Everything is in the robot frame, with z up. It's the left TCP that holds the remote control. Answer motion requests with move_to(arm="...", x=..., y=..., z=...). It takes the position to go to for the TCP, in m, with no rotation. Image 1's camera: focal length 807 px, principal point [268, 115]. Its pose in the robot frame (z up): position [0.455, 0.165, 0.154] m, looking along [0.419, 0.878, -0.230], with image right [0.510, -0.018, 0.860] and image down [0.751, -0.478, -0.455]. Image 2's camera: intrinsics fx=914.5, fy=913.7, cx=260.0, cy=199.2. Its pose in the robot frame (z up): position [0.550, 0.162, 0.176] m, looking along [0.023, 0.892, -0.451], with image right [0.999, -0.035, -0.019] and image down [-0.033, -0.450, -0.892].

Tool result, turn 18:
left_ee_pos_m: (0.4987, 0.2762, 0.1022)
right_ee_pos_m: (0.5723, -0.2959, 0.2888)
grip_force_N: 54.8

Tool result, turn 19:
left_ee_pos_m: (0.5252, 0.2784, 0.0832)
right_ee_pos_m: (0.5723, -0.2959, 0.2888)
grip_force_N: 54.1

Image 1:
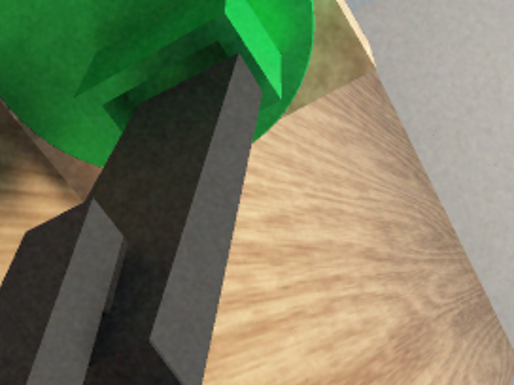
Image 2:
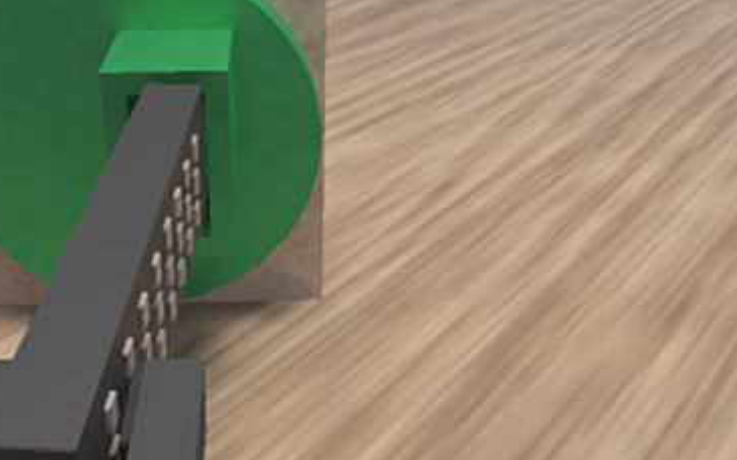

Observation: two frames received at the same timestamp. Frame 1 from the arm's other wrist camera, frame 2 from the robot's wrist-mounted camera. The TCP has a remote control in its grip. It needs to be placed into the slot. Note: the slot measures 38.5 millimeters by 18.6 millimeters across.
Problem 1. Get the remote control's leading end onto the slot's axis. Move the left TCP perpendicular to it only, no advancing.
move_to(arm="left", x=0.5229, y=0.2785, z=0.0770)
